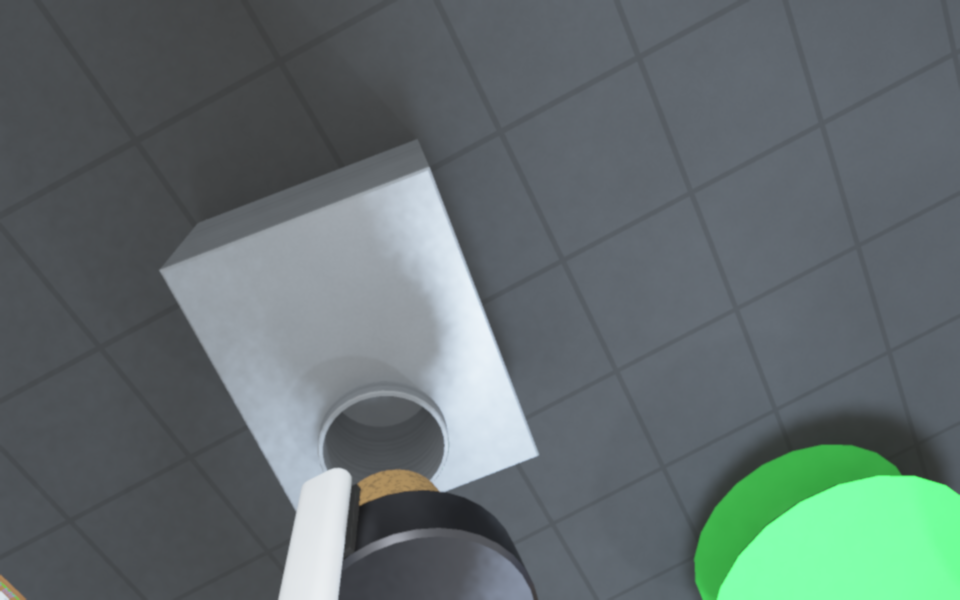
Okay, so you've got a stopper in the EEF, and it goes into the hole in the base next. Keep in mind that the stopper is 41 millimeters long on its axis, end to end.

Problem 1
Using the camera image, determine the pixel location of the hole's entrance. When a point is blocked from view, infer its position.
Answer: (384, 449)
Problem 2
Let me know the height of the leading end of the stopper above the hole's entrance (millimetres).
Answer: 32.8
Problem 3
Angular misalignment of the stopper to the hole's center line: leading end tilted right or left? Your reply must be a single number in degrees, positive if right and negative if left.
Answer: -6
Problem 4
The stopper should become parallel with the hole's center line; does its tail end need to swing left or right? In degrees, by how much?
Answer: 6° left
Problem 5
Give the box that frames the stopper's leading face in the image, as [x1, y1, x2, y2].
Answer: [336, 469, 445, 566]
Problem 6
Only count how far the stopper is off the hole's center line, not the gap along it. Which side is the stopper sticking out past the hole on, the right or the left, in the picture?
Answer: right
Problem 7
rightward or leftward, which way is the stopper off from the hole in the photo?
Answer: rightward
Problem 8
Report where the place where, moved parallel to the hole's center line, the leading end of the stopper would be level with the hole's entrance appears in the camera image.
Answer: (387, 443)
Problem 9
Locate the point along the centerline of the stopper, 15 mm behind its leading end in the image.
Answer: (400, 557)
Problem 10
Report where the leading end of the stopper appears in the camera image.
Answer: (391, 519)
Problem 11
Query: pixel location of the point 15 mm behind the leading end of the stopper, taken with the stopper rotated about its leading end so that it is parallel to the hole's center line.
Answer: (394, 563)
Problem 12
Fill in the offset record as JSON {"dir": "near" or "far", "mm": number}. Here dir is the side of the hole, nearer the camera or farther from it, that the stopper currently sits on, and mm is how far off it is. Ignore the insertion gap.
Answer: {"dir": "near", "mm": 2.0}
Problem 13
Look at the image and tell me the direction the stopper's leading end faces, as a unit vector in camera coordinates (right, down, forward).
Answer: [-0.24, -0.26, 0.94]
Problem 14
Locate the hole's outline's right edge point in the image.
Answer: (444, 445)
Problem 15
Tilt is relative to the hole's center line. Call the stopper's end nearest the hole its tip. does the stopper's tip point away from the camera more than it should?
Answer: yes
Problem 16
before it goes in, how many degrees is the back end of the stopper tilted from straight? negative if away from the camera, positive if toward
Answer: +5°
